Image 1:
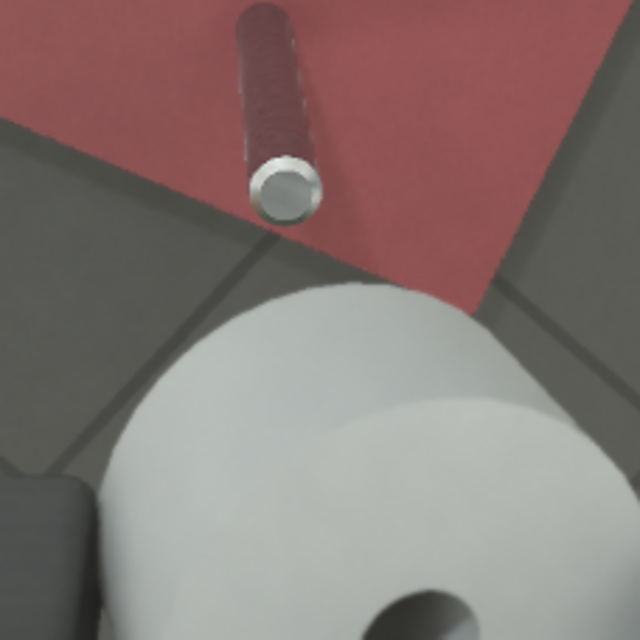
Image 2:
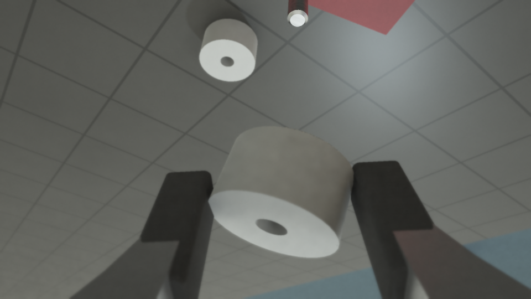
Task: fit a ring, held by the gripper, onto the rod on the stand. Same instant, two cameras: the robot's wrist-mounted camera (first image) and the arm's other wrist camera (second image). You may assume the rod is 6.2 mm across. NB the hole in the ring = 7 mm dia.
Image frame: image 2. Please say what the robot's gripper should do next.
Swing the ring's back end 14 deg to the right, pivoting on its leading end. Shift the ring 0.6 mm away from the viewer. Then slide it straight on.
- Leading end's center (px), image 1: (326, 506)
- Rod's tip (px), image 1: (286, 195)
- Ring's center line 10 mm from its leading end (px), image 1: (382, 594)
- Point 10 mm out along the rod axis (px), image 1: (291, 238)
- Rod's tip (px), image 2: (297, 20)
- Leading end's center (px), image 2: (292, 165)
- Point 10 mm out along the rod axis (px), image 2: (296, 42)
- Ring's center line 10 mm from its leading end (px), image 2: (279, 203)
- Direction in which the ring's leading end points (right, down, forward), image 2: [0.31, -0.79, 0.52]
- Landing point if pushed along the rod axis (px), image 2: (297, 18)
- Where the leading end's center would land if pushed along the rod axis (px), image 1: (285, 202)
